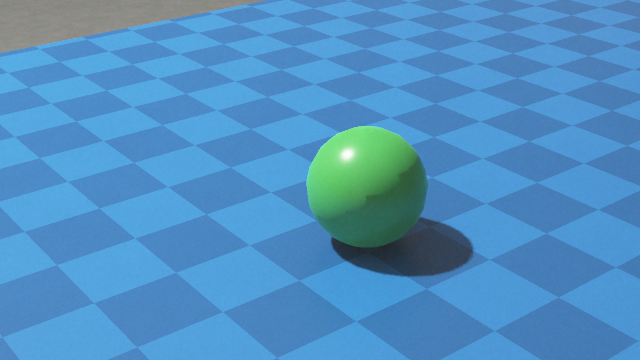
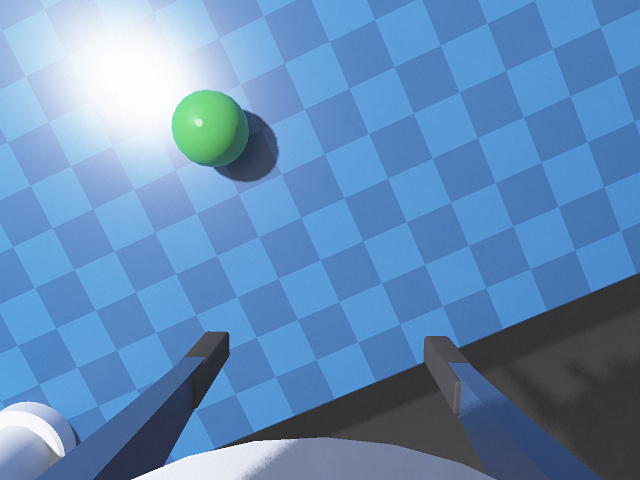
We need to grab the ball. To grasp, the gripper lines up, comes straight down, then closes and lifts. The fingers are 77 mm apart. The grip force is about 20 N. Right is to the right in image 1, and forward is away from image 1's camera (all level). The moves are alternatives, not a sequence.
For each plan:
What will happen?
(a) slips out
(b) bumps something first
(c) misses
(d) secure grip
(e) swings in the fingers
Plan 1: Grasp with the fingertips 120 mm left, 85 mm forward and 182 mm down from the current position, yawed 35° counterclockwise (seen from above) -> d
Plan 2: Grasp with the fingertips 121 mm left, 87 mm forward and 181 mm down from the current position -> d
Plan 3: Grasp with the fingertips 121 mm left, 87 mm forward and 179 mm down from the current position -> d
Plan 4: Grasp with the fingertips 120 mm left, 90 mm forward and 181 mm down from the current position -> d
